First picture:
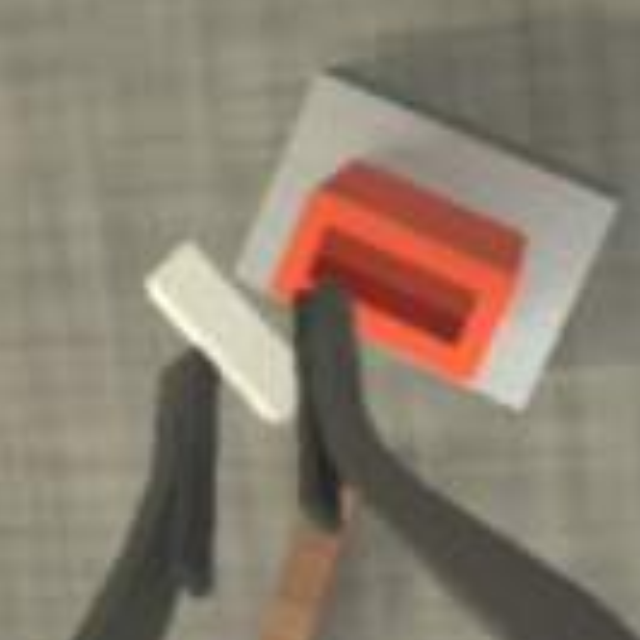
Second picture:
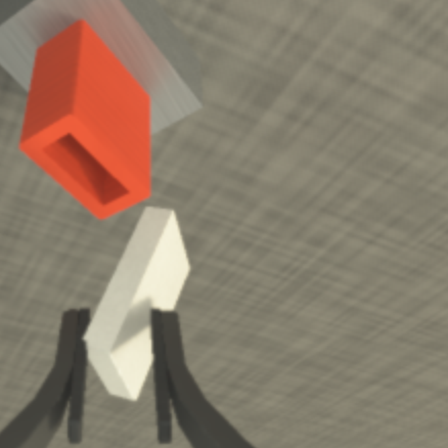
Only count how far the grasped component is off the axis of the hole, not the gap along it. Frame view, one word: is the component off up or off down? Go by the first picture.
down
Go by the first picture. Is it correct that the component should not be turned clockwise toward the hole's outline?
Yes
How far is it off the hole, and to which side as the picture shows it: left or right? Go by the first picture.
17.5 mm to the left
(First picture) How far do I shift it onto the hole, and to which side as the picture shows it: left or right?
17.5 mm to the right
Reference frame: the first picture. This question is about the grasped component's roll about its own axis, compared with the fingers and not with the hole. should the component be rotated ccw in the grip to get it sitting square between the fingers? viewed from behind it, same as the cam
no
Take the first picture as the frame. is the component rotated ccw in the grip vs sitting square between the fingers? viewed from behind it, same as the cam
yes
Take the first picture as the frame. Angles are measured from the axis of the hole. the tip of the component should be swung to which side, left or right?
right
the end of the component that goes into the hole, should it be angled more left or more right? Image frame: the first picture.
right
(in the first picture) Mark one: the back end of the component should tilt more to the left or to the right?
left
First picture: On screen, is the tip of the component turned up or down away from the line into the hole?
down
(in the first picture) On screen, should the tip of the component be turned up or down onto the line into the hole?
up
